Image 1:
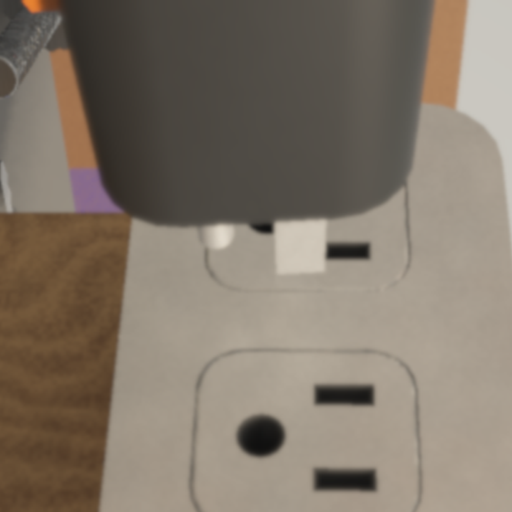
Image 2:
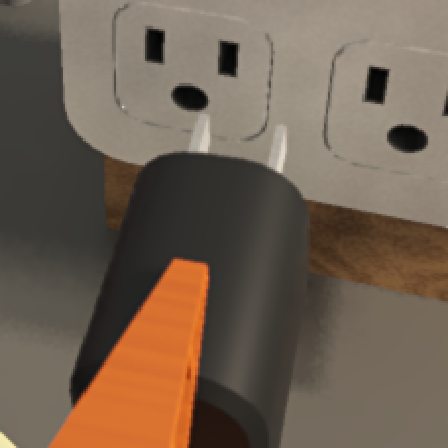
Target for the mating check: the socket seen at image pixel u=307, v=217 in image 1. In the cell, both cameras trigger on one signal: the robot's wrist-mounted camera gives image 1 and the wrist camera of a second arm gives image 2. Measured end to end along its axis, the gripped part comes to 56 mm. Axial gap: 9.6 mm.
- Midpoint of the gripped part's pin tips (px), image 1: (259, 234)
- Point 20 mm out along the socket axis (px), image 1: (308, 115)
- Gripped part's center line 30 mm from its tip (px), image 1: (250, 57)
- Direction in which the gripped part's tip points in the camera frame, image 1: [0.04, 0.47, 0.88]
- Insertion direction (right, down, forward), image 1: [0.04, 0.47, 0.88]
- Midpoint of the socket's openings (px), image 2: (190, 73)
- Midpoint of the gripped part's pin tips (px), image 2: (243, 153)
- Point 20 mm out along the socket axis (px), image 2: (163, 159)
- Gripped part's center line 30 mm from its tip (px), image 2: (206, 300)
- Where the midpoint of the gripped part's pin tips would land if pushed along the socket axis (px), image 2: (253, 112)
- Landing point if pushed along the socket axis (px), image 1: (261, 278)

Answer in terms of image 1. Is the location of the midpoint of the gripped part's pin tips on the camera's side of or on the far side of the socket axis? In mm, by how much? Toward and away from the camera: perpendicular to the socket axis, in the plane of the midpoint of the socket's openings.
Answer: Camera's side, 11.1 mm

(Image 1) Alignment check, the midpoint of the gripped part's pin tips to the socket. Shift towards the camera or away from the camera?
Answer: Away

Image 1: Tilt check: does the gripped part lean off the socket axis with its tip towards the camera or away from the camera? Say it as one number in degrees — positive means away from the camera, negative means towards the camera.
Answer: 0.0

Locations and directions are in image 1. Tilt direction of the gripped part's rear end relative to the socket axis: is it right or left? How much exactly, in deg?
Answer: 0.0°

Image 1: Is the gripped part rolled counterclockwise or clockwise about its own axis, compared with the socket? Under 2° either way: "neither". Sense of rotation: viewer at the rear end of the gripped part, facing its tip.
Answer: Counterclockwise

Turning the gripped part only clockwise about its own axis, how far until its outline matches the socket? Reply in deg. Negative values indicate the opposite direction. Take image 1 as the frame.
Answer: +4.0
